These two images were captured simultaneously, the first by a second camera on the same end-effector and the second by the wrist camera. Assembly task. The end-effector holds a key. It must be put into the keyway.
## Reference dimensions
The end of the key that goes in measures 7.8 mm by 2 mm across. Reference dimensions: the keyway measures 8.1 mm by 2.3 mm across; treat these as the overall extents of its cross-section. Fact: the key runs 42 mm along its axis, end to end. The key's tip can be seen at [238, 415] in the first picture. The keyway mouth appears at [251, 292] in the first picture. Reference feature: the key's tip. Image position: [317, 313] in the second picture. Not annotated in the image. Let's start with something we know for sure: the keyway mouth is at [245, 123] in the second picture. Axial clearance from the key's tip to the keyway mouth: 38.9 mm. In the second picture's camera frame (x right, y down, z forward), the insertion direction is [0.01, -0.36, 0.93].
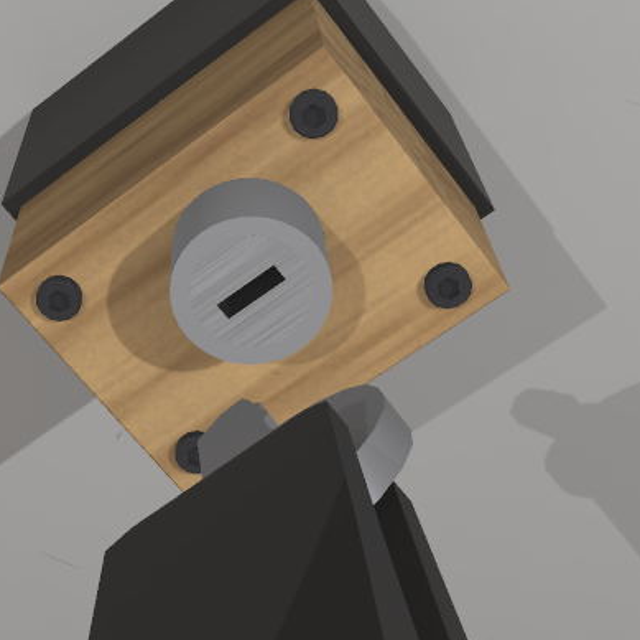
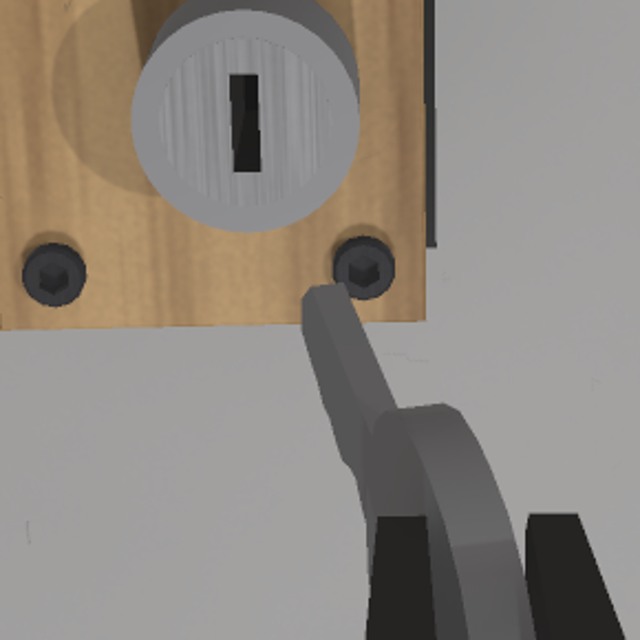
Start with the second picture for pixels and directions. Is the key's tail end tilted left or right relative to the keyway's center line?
Right

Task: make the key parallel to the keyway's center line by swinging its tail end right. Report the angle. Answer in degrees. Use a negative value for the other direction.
-14.3

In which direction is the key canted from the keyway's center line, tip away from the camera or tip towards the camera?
Towards

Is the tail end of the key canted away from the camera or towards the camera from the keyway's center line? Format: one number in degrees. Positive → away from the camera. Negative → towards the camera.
10.8

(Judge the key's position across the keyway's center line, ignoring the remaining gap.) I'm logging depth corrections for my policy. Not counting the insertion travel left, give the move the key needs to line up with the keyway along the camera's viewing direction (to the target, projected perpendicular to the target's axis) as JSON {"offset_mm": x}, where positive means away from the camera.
{"offset_mm": -1}

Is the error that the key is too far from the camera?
Yes
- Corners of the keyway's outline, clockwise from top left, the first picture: [216, 304], [273, 264], [286, 279], [228, 319]
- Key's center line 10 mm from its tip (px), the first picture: [245, 440]
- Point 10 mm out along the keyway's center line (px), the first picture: [253, 331]
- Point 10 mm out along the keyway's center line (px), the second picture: [239, 157]
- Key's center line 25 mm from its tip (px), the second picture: [417, 562]
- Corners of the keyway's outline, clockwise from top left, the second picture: [228, 74], [257, 73], [261, 171], [233, 172]
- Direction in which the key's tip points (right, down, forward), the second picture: [-0.22, -0.54, 0.82]
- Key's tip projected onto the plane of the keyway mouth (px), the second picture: [324, 146]
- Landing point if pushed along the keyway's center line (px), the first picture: [231, 241]

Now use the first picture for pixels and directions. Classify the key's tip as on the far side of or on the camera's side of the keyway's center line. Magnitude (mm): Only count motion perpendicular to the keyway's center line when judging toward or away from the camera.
Camera's side, 6 mm

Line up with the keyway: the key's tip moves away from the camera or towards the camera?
Away
